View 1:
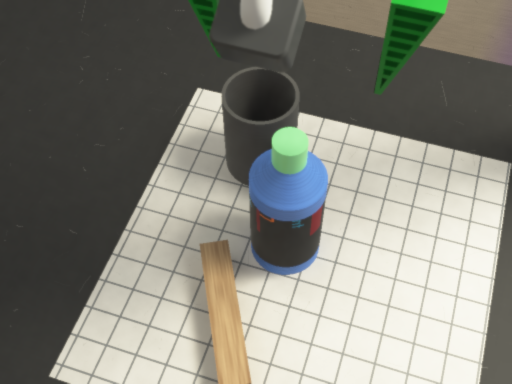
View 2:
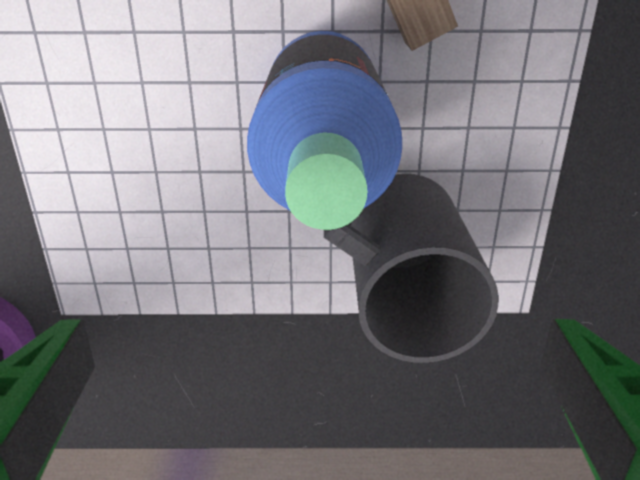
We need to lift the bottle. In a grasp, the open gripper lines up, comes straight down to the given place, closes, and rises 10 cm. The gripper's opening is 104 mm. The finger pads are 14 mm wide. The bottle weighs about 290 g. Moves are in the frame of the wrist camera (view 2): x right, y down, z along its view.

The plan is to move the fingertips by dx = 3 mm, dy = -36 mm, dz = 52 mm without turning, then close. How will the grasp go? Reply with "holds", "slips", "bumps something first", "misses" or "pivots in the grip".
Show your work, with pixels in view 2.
Open fingertips: (169, 202) and (488, 202)
Their height above the table: 166 mm
Way in: clear.
Between the pads: nothing. They close 9 mm short of it.
Answer: misses

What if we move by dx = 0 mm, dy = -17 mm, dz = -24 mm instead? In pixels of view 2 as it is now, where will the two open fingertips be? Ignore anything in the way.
(34, 278) and (599, 277)

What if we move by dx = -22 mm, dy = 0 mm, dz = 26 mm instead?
(49, 325) and (426, 324)
